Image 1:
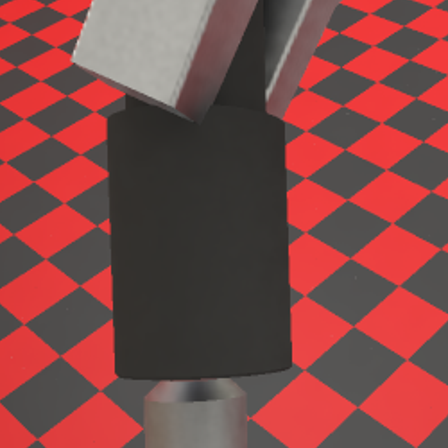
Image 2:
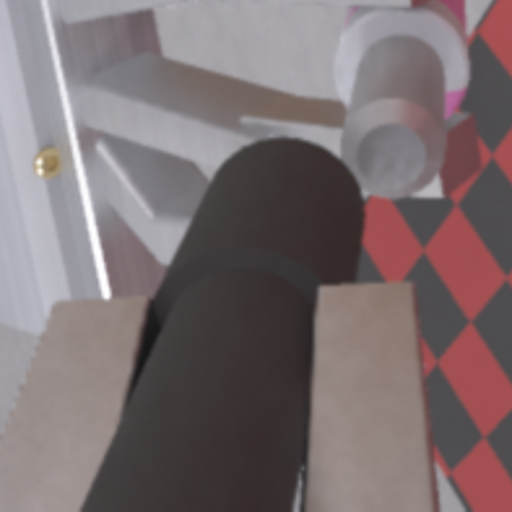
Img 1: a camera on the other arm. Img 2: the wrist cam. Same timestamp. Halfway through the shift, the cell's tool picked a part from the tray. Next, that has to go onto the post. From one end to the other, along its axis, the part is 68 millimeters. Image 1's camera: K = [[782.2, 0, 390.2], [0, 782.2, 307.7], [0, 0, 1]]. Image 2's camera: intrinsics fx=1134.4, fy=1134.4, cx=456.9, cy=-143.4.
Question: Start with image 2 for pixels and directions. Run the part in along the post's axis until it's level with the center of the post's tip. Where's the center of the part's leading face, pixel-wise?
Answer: (287, 205)
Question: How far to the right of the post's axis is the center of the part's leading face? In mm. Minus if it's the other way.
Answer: -9.6
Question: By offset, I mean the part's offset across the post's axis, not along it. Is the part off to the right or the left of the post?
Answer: It's off to the left.
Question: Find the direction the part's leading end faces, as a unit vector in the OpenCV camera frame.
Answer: [-0.01, -0.14, 0.99]
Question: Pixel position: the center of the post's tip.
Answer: (391, 156)
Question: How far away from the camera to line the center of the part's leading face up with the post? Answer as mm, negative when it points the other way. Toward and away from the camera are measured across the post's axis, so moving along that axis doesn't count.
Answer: -7.7
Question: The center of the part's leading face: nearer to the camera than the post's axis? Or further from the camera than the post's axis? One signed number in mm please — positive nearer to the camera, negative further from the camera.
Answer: -7.7
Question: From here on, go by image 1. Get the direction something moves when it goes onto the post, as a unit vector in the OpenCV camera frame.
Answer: [0.02, 1.00, 0.01]
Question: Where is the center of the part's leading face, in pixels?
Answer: (206, 371)
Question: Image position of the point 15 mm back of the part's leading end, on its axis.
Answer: (201, 218)
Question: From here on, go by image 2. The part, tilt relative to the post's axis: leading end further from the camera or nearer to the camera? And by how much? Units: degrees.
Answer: 0 degrees
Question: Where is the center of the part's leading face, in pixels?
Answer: (285, 213)
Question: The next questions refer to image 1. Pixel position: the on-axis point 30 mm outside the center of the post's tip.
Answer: (188, 112)
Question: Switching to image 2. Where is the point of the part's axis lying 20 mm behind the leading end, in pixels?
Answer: (252, 316)
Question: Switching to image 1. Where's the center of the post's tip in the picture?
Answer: (195, 377)
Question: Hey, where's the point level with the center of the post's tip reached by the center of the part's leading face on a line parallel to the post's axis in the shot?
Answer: (206, 389)
